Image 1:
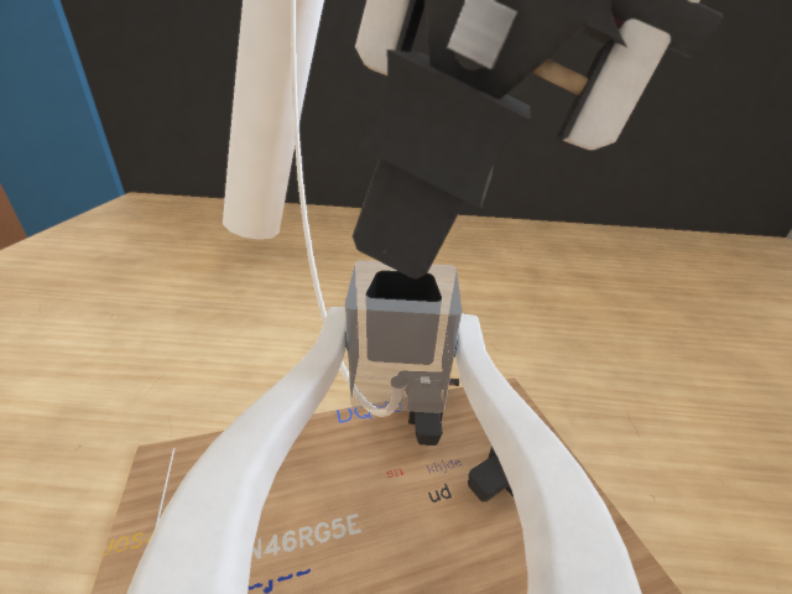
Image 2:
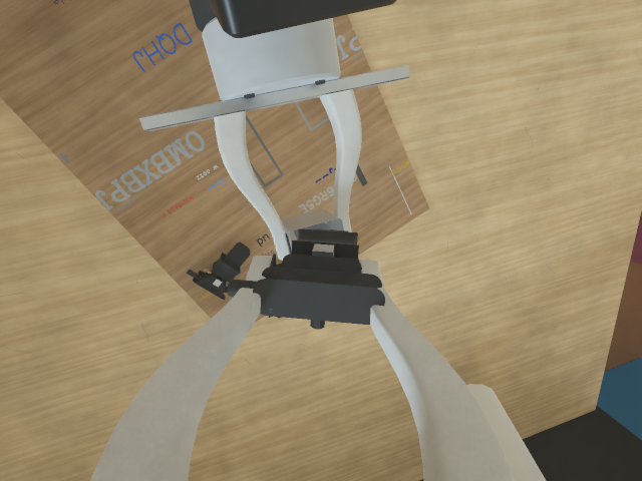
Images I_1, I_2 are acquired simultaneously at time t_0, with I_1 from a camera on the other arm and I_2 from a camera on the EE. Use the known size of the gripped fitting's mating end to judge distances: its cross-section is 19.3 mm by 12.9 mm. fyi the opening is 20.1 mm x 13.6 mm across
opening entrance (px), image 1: (404, 285)
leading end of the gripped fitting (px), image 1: (391, 255)
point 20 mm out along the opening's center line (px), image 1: (408, 217)
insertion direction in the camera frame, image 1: [-0.03, 0.79, 0.62]
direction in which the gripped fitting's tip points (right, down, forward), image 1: [-0.35, 0.73, 0.59]
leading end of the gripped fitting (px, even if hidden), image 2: (330, 240)
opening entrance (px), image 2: (320, 244)
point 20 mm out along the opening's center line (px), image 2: (329, 255)
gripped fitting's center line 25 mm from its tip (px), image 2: (326, 258)
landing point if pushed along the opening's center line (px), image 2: (324, 235)
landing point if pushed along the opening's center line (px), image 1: (390, 294)
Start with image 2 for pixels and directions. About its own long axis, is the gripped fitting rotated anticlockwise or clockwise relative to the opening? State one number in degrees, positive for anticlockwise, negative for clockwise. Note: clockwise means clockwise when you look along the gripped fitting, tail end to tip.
-15
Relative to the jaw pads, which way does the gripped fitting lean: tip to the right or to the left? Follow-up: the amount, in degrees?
5° right
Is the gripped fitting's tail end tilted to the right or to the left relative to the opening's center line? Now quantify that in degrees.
19° left
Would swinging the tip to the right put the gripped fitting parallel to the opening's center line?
no
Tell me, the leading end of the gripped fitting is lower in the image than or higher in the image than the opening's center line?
higher
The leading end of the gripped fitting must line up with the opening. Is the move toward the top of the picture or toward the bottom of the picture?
down
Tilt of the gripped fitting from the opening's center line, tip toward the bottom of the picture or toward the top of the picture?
up
